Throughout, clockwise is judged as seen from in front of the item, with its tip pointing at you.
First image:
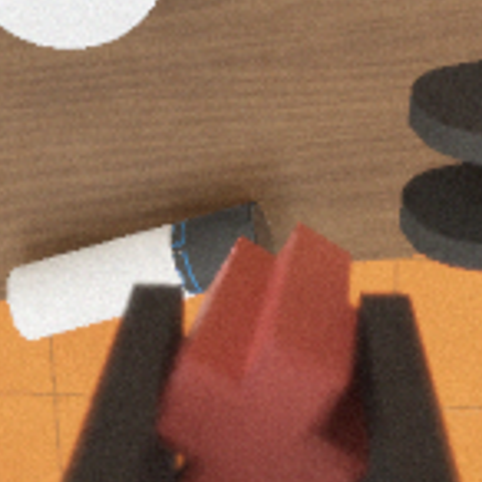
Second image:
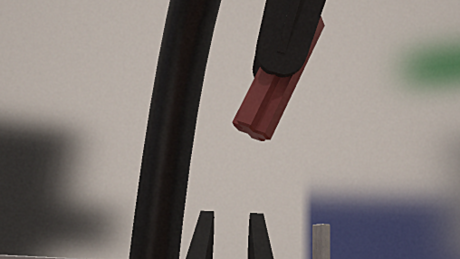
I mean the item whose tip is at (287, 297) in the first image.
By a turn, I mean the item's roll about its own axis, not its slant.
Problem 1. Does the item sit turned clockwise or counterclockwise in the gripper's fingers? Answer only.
Counterclockwise
